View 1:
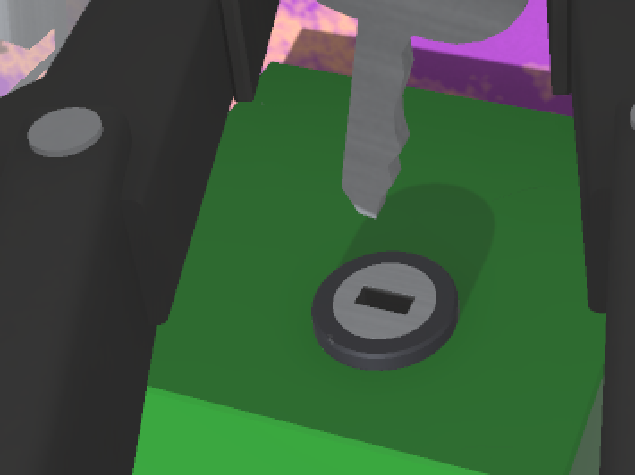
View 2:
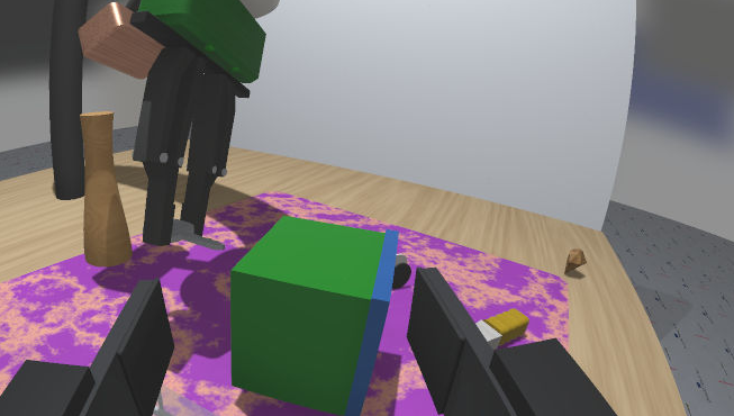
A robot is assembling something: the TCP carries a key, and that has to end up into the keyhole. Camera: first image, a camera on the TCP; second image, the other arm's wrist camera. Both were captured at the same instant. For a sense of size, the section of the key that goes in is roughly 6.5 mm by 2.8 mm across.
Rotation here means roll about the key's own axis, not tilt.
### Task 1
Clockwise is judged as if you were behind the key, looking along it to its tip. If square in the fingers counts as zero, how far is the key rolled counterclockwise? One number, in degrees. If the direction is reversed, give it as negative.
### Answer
-16
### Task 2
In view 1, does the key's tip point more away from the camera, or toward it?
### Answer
away
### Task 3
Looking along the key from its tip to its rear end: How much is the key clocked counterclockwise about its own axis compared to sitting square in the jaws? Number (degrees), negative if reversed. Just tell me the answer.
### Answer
+16
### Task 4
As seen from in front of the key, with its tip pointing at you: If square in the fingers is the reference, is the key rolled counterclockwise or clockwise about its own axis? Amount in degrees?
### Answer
counterclockwise, 16 degrees
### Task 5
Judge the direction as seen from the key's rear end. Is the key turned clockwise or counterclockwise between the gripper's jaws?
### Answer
clockwise
